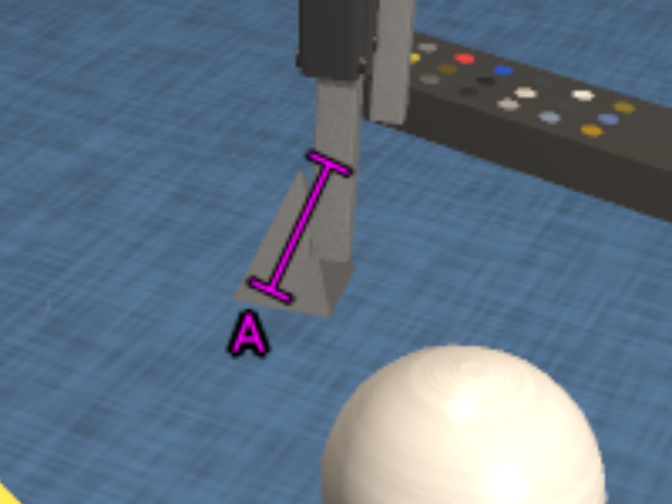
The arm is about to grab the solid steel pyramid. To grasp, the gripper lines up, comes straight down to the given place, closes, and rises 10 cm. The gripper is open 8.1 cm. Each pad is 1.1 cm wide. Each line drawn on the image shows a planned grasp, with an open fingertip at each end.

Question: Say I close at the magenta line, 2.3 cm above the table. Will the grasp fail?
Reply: No.
